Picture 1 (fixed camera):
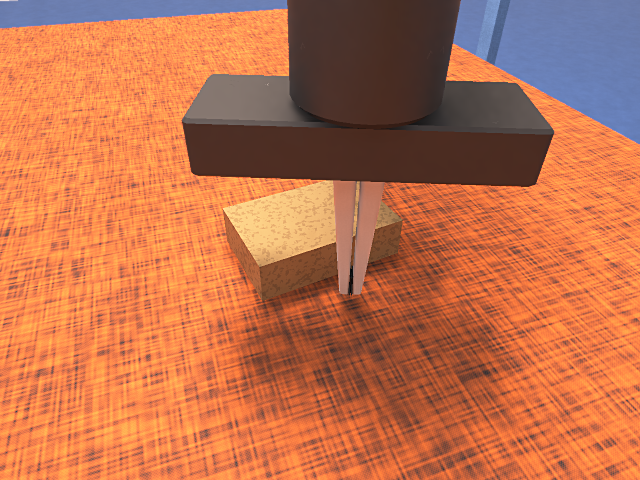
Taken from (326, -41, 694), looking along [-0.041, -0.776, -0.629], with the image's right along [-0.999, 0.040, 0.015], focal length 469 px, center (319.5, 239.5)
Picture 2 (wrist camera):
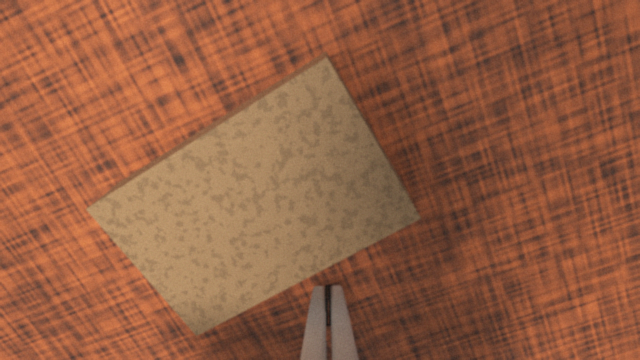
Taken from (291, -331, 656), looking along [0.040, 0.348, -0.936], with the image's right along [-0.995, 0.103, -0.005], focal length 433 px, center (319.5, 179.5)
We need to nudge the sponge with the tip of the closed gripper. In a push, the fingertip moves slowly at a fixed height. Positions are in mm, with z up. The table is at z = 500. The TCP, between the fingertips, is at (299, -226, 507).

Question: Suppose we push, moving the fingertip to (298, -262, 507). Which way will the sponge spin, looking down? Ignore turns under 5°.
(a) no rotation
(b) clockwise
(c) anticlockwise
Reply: c

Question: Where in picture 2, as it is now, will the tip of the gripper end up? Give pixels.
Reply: (321, 213)

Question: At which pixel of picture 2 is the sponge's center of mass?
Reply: (259, 198)

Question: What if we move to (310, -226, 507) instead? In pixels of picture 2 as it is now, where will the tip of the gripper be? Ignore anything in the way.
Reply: (301, 296)

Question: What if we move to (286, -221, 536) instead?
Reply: (366, 352)
